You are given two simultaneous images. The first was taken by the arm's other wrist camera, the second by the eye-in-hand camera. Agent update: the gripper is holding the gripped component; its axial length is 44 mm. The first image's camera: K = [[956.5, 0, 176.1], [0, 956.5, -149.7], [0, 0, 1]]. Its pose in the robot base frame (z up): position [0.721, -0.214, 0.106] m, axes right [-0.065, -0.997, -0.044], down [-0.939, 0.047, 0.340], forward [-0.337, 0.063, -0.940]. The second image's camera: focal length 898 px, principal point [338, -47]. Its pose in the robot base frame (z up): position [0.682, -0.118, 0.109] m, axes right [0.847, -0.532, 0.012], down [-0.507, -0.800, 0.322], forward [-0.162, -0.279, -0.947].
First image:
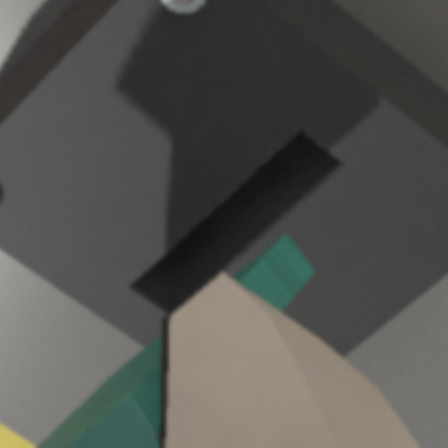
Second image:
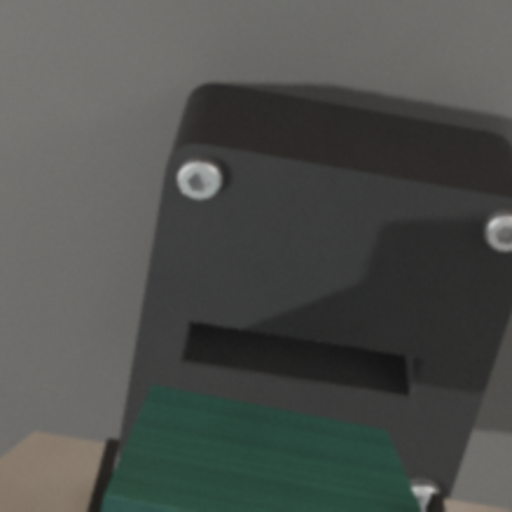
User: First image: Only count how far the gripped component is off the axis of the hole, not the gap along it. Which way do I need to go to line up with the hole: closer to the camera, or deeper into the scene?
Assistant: Closer to the camera.

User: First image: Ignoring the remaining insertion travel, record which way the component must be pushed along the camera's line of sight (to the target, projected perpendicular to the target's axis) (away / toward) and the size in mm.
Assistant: Toward, 4.1 mm

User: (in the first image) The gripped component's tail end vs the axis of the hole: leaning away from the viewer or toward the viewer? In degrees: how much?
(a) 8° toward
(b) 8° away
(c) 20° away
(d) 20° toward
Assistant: d

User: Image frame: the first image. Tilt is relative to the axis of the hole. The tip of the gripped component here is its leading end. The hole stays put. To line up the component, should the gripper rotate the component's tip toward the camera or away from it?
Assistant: Rotate the tip 20° toward the camera.

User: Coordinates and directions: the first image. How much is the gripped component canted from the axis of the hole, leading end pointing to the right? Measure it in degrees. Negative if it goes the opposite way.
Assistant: +24

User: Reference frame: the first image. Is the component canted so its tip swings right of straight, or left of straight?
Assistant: Right
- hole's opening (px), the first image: [233, 227]
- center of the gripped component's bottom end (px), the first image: [210, 323]
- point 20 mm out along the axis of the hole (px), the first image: [235, 334]
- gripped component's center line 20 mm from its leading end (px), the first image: [142, 395]
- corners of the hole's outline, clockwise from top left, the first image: [131, 286], [300, 132], [342, 164], [172, 314]
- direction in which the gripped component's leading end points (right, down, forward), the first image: [0.44, 0.01, 0.90]
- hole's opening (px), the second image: [302, 361]
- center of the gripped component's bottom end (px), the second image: [265, 427]
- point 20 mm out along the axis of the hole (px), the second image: [298, 463]
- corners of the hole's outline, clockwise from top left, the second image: [190, 323], [421, 359], [409, 397], [183, 362]
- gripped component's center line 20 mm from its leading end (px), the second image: [266, 475]
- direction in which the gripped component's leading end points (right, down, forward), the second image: [-0.09, 0.20, 0.98]
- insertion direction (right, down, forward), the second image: [-0.01, -0.32, 0.95]
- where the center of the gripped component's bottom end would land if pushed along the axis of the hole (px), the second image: [271, 357]
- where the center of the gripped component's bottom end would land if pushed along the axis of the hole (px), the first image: [211, 248]

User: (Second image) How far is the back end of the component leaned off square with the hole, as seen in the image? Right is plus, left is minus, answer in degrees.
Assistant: 3°

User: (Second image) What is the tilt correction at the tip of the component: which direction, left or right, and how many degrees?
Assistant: Right, 3°

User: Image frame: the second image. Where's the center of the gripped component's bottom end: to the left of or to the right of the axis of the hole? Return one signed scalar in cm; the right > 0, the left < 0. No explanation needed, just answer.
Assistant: -0.53
